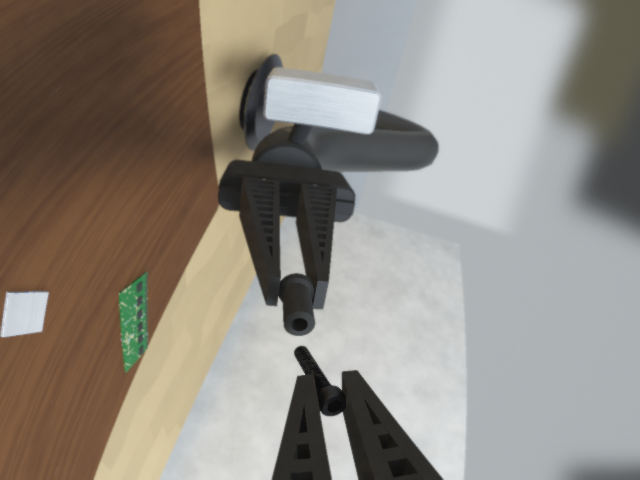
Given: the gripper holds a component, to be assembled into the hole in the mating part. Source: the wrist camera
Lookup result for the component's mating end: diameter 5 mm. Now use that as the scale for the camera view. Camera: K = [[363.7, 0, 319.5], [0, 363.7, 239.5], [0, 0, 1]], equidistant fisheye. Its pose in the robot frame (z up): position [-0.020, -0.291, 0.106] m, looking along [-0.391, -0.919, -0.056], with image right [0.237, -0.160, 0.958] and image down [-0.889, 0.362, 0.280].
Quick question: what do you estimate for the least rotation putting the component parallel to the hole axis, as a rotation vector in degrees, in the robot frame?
[-10, -4, 14]
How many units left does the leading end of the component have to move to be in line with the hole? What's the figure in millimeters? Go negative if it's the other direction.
-0.6
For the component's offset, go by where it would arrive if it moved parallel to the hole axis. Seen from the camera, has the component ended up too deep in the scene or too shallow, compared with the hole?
Too deep
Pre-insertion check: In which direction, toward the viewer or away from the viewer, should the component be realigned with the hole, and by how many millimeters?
Toward the viewer, 1.3 mm
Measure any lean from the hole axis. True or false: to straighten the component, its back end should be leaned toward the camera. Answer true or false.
false
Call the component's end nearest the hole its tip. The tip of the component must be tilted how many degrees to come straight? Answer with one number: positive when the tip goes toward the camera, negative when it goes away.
+11°
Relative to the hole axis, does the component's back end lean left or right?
Right
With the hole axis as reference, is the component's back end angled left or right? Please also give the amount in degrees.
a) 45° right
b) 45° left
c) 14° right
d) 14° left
c
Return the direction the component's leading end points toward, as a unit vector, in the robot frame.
[-0.25, -0.87, -0.43]
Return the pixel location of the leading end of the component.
x=300, y=351
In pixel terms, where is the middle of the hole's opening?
x=299, y=324
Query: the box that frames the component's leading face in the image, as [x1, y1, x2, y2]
[293, 345, 307, 357]
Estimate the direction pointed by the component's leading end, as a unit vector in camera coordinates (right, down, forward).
[-0.34, -0.21, 0.92]
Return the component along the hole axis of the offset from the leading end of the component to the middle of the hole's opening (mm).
12.7 mm
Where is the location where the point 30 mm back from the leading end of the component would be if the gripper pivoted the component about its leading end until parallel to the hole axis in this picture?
x=308, y=425
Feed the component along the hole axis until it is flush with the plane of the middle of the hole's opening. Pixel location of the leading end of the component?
x=298, y=327
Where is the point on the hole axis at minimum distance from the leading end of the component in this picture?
x=302, y=348
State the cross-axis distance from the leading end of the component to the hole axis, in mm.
1.4 mm
